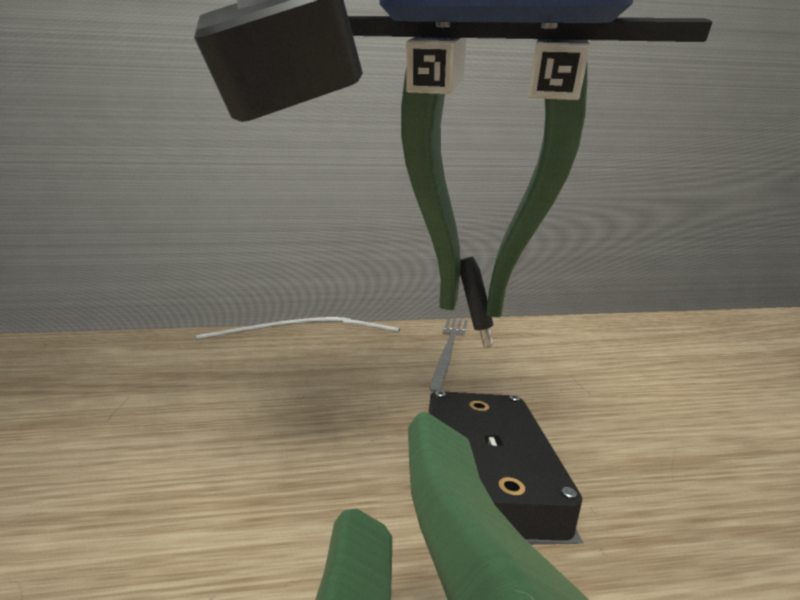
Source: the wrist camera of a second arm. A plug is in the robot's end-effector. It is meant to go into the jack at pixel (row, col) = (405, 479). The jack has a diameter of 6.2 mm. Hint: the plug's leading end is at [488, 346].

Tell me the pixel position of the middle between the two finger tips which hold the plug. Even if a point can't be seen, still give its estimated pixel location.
[471, 306]

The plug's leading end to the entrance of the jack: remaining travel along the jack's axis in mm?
29 mm

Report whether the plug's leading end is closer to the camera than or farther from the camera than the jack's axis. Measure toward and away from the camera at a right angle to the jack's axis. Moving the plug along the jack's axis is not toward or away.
farther

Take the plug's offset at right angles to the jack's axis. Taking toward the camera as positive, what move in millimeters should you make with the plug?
12 mm

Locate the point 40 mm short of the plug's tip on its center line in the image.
[470, 273]

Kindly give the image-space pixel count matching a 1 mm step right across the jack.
2.0

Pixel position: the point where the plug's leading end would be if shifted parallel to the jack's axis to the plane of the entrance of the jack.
[481, 395]

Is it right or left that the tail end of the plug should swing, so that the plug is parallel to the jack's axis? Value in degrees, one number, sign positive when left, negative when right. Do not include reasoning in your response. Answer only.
-20.7

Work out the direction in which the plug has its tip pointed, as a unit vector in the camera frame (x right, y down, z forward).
[0.27, 0.95, 0.18]

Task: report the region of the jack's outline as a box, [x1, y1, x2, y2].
[473, 402, 485, 408]

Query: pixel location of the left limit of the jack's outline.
[473, 404]
